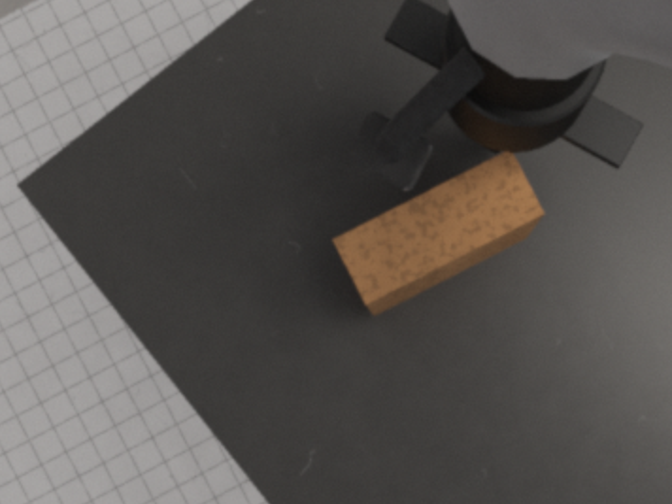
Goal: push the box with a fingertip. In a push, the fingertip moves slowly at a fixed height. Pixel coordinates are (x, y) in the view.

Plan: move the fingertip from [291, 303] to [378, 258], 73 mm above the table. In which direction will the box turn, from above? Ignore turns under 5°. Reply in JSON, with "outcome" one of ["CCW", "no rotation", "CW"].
{"outcome": "no rotation"}
